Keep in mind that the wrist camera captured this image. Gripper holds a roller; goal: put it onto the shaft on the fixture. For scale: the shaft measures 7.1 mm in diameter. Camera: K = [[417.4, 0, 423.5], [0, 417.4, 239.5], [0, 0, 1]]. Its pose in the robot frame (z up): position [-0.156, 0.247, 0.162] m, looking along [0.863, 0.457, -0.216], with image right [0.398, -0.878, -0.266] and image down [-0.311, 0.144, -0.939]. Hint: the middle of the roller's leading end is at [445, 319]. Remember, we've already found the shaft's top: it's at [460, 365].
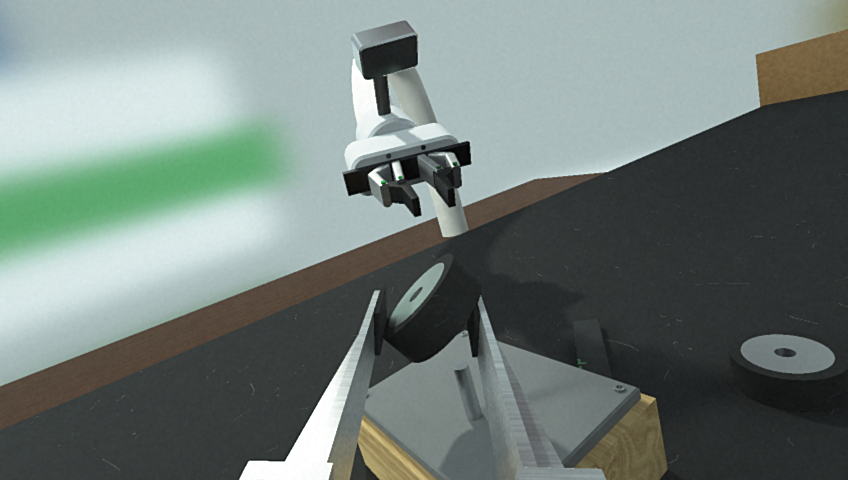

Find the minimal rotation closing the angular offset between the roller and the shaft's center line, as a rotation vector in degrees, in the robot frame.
[29, 13, 0]
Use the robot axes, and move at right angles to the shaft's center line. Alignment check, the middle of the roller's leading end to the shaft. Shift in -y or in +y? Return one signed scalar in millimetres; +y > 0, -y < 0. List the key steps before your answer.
Move right ≈ 0.6 mm, along [0.47, -0.88, 0.00]
Move away from the camera ≈ -4.7 mm, along [0.88, 0.47, 0.00]
y: 0.6 × -0.88 + -4.7 × 0.47 = -2.7 mm
So: -2.7
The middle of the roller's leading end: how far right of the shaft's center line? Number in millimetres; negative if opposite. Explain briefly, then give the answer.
Bottom at [445, 319], shaft at [460, 365]
Gap along the axis ≈ 20.1 mm
Pushed straight on, it lands at [457, 360]
Its miss has a component of 1.4 px left
Scale that way ≈ 2.29 px/mm
Offset = 1.4 / 2.29 = 0.6 mm
So: -0.6
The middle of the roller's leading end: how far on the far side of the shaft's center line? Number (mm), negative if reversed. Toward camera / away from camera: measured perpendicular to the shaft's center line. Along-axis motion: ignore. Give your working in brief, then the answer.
Bottom at [445, 319], shaft at [460, 365]
Gap along the axis ≈ 20.1 mm
Pushed straight on, it lands at [457, 360]
Its miss has a component of 5.6 px away from the camera
Scale that way ≈ 1.18 px/mm
Offset = 5.6 / 1.18 = 4.7 mm
So: 4.7
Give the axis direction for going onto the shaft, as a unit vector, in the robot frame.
[0.00, 0.00, -1.00]
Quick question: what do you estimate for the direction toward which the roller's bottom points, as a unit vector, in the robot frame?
[0.22, -0.49, -0.84]
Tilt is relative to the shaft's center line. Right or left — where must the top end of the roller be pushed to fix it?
It must be pushed to the right.
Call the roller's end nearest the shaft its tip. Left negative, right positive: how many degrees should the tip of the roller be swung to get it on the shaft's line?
-32°
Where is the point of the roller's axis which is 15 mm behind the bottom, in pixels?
[420, 297]
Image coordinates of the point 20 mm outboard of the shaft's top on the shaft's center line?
[448, 323]
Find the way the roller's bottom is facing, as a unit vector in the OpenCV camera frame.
[0.74, 0.65, 0.15]
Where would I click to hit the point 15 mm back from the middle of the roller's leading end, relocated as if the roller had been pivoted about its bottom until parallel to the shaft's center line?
[436, 288]
